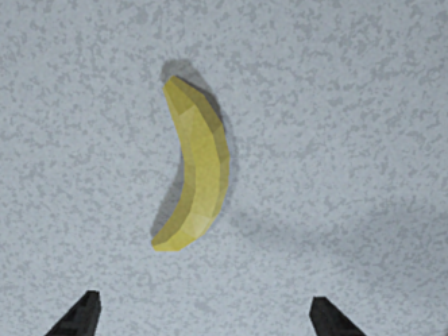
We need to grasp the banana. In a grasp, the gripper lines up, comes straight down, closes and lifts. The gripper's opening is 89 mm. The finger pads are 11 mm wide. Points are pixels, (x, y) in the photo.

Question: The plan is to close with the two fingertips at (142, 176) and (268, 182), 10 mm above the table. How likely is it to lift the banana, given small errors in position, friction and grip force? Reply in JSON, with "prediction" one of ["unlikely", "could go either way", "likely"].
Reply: {"prediction": "likely"}
